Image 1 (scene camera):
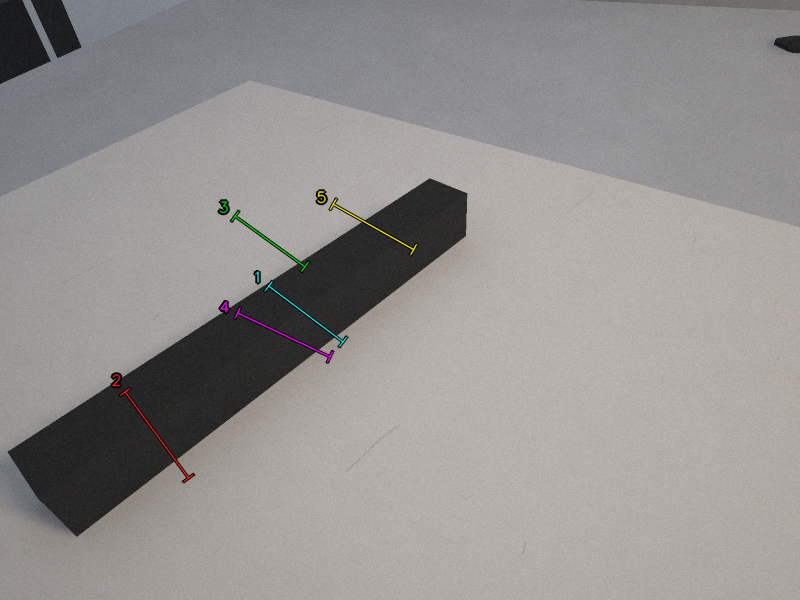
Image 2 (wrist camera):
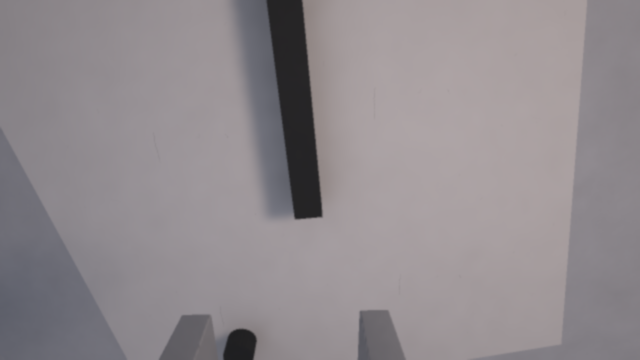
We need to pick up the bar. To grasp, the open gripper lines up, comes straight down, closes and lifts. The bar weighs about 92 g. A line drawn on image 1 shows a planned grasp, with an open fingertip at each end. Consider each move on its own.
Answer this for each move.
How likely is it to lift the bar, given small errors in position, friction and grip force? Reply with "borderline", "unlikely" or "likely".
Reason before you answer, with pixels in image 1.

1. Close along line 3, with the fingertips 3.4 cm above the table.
Open fingertips: (235, 216) and (304, 266)
Way in: clear.
Between the pads: nothing. They close 1.0 cm short of it.
Answer: unlikely

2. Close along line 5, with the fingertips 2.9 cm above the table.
Open fingertips: (333, 204) and (413, 249)
Way in: clear.
Between the pads: nothing. They close 0.5 cm short of it.
Answer: unlikely
